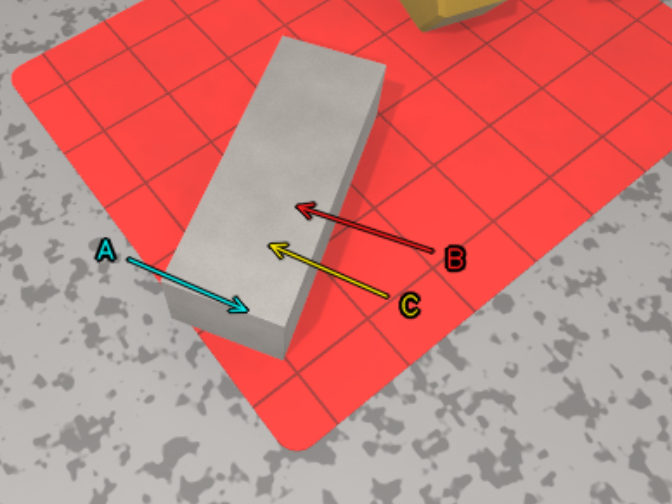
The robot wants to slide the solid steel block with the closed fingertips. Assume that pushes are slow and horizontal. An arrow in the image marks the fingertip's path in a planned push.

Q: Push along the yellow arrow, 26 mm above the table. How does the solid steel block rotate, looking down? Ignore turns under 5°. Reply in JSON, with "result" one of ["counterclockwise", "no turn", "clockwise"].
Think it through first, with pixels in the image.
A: The push goes from (386, 296) to (271, 245).
In the image, it goes mostly left.
The center of mass is at (282, 187). Projected to the push's height, it's at (283, 181).
The push's line passes below the center of mass.
Pushing left, below the center of mass, turns it clockwise.
Answer: {"result": "clockwise"}
